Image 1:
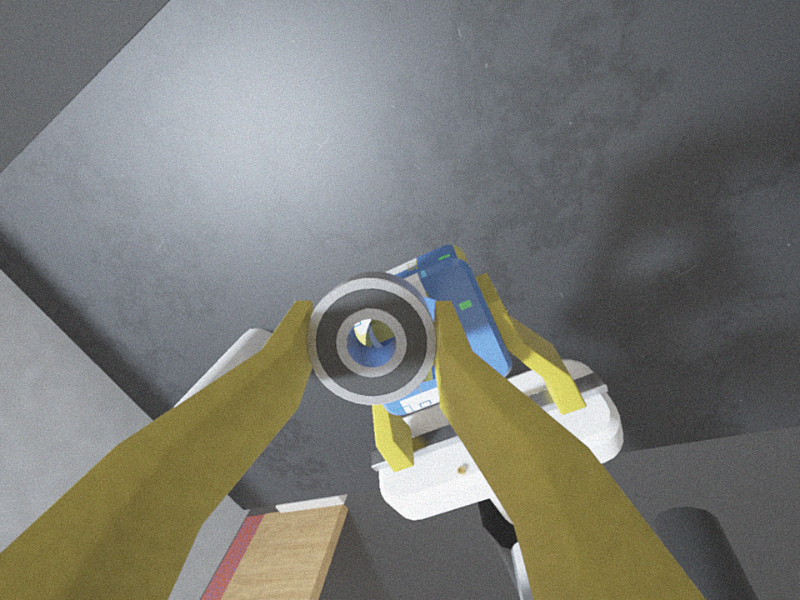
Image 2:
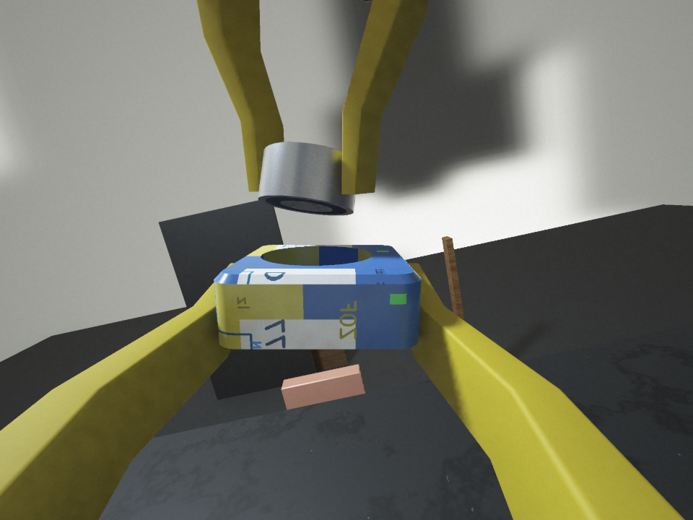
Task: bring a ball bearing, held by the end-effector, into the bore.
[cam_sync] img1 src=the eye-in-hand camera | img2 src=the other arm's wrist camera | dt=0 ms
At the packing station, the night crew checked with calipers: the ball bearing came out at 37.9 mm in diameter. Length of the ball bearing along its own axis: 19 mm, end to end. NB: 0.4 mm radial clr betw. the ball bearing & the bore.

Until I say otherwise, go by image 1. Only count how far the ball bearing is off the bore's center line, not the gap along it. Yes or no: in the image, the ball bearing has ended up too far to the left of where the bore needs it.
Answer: Yes
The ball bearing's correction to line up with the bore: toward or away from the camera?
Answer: Away
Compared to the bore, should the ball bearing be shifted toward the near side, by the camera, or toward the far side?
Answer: Toward the far side, 14 mm.
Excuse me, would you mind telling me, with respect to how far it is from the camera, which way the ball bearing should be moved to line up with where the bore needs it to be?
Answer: Farther from the camera
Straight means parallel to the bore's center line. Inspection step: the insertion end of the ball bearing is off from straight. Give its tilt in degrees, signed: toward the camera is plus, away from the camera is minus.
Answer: -14°
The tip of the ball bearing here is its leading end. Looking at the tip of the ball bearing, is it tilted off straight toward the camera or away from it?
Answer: Away
